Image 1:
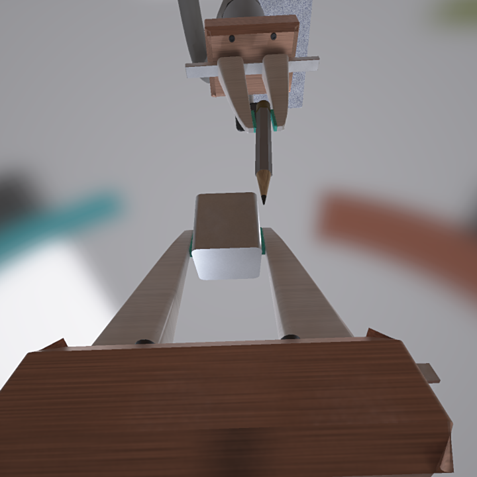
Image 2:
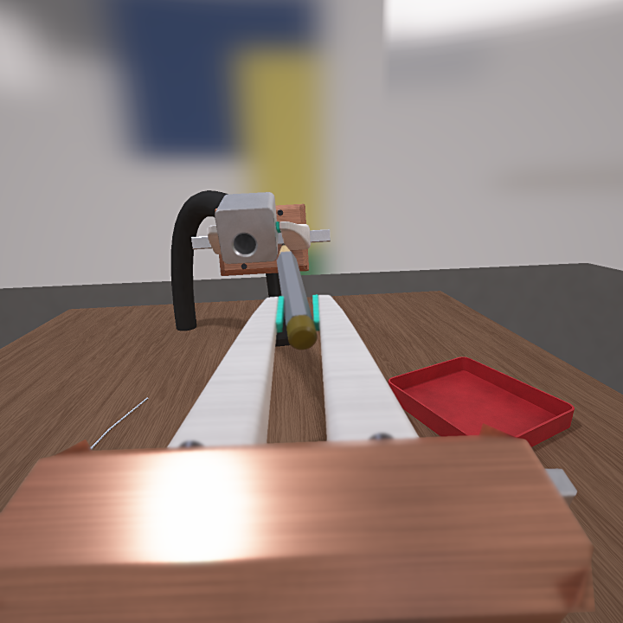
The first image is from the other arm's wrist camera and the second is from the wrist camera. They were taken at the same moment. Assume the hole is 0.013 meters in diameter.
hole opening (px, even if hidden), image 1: (223, 206)
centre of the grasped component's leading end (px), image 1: (263, 204)
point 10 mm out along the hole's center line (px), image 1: (223, 193)
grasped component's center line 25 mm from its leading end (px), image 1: (263, 172)
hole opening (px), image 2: (244, 244)
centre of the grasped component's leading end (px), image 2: (283, 244)
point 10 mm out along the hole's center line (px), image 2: (242, 251)
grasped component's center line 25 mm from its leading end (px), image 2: (286, 261)
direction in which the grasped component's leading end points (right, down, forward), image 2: [-0.14, -0.51, 0.85]
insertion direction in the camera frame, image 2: [-0.07, -0.52, 0.85]
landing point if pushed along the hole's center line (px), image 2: (283, 244)
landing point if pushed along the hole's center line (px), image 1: (263, 204)
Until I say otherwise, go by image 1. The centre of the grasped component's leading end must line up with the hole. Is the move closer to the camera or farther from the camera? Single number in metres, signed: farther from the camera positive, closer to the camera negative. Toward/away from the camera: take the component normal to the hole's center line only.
0.0002
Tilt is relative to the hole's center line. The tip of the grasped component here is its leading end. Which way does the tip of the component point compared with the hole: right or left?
Left
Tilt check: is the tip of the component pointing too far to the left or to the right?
left
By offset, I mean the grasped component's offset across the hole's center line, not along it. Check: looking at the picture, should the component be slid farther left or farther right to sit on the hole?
Farther left
